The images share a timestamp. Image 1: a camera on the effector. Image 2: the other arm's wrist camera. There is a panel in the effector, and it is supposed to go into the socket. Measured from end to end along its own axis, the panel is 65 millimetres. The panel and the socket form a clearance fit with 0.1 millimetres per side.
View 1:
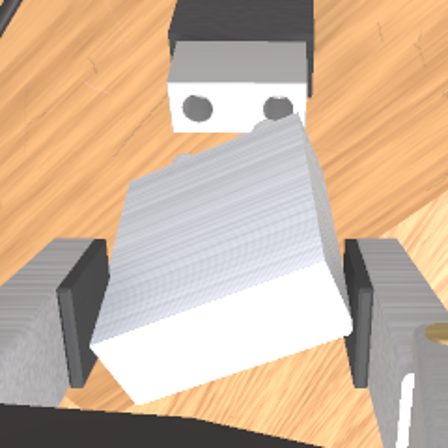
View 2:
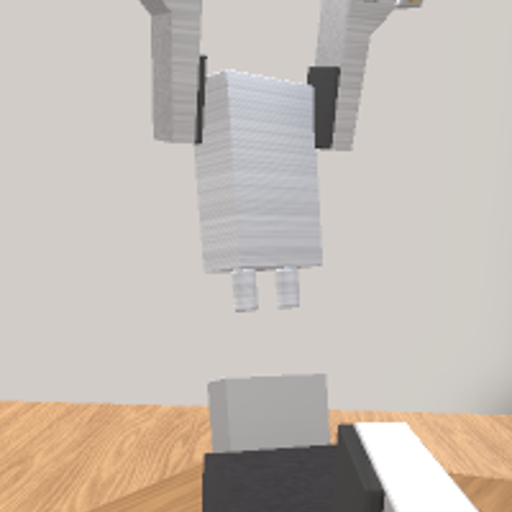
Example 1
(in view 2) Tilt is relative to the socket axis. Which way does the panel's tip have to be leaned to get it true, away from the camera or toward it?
Toward

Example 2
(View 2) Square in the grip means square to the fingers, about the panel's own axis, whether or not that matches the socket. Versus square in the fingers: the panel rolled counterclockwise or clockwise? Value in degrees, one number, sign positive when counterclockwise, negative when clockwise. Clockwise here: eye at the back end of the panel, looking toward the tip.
22.6

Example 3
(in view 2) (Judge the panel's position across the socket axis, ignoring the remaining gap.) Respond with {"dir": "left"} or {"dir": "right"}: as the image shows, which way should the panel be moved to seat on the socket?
{"dir": "left"}

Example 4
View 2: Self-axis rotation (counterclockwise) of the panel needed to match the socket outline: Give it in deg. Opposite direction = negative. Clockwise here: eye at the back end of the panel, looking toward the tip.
-22.4
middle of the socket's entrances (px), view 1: [237, 109]
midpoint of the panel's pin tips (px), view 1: [226, 150]
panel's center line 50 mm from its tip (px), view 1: [224, 281]
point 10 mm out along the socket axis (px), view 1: [235, 131]
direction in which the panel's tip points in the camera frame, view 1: [-0.05, -0.63, 0.78]
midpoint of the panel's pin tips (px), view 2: [267, 309]
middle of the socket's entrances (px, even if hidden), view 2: [266, 376]
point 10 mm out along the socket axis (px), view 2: [264, 344]
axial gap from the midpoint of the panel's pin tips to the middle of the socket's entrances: 20.6 mm
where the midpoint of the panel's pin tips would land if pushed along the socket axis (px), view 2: [272, 376]
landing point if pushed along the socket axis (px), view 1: [232, 103]
